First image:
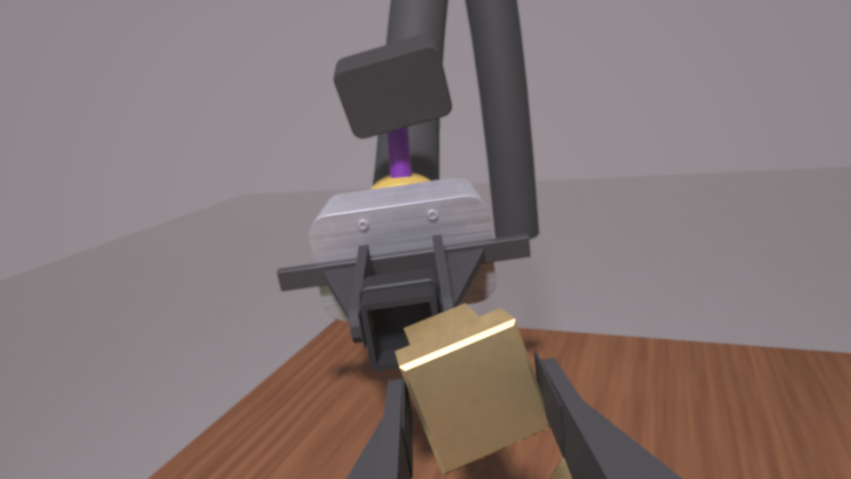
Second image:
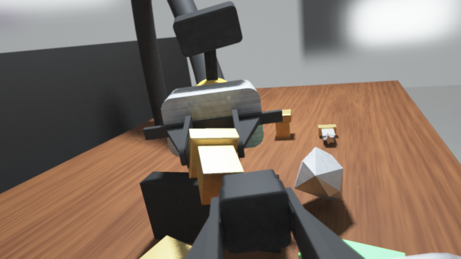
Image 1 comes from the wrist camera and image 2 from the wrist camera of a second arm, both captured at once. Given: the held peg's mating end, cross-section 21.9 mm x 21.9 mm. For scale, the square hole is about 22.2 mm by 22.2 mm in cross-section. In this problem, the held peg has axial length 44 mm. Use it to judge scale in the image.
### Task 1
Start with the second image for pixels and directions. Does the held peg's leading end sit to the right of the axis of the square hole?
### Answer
No

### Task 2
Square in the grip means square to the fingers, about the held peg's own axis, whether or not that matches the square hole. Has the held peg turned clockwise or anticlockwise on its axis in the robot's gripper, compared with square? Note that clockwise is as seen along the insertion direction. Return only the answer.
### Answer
Anticlockwise

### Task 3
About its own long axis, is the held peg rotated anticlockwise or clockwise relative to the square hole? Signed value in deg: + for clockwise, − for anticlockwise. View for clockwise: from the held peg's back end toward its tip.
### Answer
-11.7

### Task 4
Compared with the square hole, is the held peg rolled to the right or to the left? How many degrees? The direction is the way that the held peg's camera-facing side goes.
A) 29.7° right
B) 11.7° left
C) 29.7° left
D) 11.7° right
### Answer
D

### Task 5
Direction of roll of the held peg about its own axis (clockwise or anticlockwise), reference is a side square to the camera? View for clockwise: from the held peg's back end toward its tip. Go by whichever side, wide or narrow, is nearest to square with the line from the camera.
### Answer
Anticlockwise

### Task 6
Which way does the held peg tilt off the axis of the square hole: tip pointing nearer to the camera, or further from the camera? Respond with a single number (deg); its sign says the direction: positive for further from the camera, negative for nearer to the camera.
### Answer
10.1

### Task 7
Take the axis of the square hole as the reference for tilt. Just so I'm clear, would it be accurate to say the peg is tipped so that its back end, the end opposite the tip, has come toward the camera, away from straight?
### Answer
Yes

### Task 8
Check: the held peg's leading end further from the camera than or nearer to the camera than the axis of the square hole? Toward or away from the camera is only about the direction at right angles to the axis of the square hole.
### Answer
Further
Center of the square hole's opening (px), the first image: (403, 334)
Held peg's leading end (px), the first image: (446, 345)
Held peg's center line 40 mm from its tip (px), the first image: (475, 393)
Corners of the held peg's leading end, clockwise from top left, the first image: (403, 328), (465, 303), (487, 362), (427, 387)
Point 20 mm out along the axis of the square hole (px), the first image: (402, 364)
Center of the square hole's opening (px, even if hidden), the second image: (250, 194)
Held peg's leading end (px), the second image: (222, 188)
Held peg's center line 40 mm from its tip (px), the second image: (211, 150)
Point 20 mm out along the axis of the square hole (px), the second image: (246, 176)
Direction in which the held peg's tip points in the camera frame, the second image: [0.20, 0.46, -0.86]
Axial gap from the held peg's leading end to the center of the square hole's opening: 11 mm
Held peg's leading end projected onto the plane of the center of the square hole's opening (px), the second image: (222, 199)
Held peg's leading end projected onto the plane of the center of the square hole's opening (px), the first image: (443, 330)

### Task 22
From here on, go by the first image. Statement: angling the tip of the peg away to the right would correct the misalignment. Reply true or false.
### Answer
true

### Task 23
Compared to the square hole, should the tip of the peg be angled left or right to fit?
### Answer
Right.
